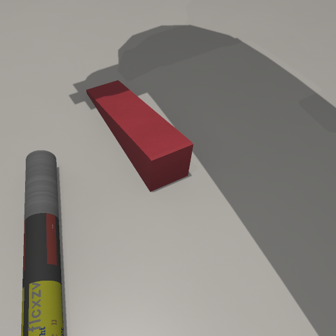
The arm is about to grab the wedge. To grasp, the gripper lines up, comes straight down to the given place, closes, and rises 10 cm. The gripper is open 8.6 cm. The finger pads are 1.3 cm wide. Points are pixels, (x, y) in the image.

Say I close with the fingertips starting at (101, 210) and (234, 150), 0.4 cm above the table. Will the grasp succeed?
Yes.
